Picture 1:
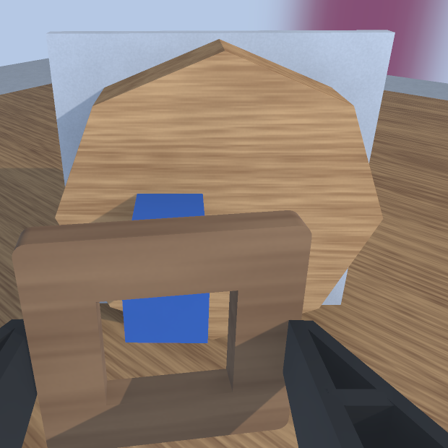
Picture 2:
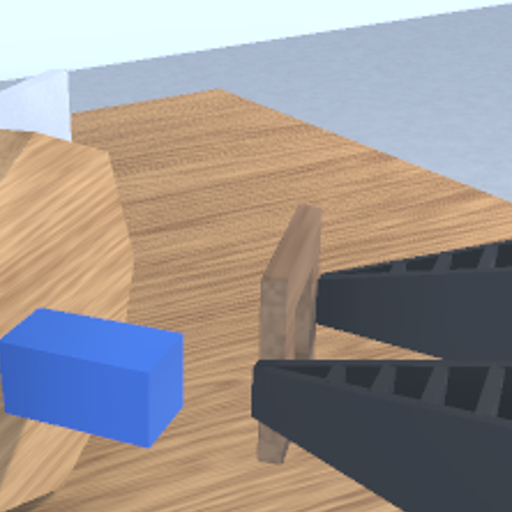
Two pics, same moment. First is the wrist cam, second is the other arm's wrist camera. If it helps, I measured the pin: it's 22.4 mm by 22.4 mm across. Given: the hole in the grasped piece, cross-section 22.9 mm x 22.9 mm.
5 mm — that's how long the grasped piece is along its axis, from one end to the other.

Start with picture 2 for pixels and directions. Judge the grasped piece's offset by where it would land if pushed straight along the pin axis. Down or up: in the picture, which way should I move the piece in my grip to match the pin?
down
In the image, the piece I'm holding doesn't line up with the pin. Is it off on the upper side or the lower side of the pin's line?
upper
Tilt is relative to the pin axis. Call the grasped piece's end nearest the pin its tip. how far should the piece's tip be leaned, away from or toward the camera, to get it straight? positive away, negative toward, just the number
+5°
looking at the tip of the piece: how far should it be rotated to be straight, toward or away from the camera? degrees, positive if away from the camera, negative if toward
+5°
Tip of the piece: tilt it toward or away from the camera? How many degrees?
Away, 5°
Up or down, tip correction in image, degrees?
Up 5°
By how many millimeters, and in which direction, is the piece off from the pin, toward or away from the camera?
9.9 mm toward the camera
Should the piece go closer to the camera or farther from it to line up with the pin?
Farther
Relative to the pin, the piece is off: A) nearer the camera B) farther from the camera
A
